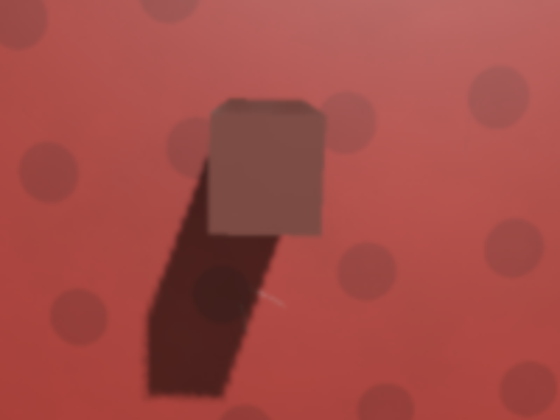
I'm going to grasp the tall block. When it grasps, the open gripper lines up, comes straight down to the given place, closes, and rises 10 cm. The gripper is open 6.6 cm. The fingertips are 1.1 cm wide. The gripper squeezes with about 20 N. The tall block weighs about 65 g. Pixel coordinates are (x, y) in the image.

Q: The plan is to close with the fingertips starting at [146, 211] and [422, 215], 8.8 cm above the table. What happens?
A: It's held firmly, and lifts cleanly.
